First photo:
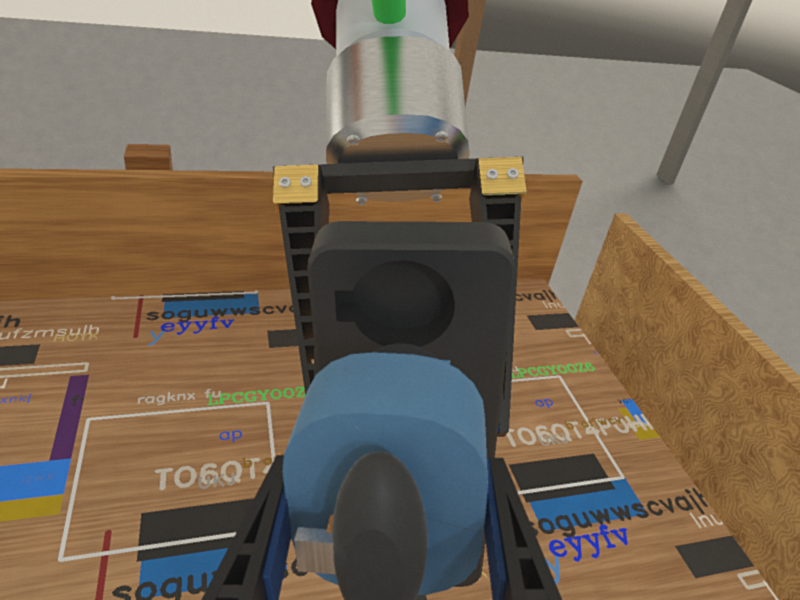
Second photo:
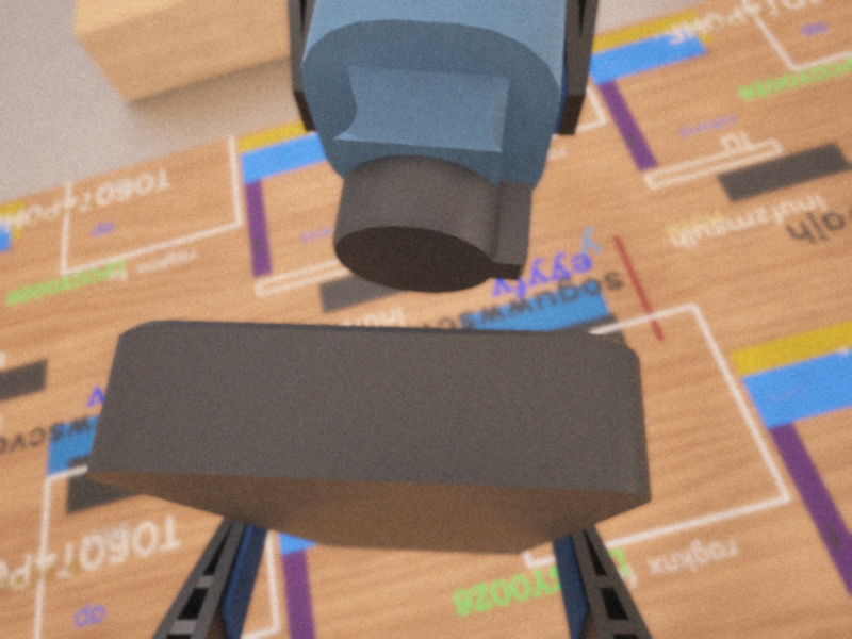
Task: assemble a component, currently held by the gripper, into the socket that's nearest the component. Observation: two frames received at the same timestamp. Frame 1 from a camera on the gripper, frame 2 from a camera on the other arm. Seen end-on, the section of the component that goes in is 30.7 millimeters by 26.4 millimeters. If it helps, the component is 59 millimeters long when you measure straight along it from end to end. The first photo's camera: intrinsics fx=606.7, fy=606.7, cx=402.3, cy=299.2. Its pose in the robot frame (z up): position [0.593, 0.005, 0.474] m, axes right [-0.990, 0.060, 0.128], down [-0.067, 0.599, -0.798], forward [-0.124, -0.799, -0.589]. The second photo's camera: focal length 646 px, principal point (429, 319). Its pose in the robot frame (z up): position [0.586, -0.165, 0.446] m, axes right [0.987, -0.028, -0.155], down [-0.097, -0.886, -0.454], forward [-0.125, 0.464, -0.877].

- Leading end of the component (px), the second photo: (414, 263)
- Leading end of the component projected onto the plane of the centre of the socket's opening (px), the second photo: (406, 398)
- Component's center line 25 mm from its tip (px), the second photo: (432, 129)
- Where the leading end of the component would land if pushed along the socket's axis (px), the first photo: (404, 336)
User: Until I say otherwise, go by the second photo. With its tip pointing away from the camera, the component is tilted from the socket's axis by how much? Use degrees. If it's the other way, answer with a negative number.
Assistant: +3
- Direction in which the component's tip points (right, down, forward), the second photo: [-0.11, 0.94, -0.32]
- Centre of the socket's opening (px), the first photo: (402, 306)
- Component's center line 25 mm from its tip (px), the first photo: (393, 448)
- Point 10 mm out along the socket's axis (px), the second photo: (409, 307)
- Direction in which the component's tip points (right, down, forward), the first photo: [0.09, -0.48, 0.88]
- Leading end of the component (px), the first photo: (403, 383)
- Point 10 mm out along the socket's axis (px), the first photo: (401, 326)
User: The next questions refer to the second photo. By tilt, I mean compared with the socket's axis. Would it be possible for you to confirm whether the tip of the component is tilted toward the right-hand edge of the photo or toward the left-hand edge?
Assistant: It is tilted toward the left-hand edge.
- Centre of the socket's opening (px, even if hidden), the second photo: (405, 377)
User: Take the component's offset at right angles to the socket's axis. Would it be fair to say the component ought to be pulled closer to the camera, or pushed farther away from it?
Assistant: pulled
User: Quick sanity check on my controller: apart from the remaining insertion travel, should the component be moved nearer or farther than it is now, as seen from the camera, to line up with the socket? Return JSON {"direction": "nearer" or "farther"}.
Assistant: {"direction": "nearer"}
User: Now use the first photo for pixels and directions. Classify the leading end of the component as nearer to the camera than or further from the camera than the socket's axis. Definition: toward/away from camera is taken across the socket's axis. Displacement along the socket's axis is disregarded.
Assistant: Further
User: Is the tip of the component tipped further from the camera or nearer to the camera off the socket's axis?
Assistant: Further
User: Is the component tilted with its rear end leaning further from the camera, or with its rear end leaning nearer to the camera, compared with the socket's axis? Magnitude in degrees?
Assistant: Nearer, 3°
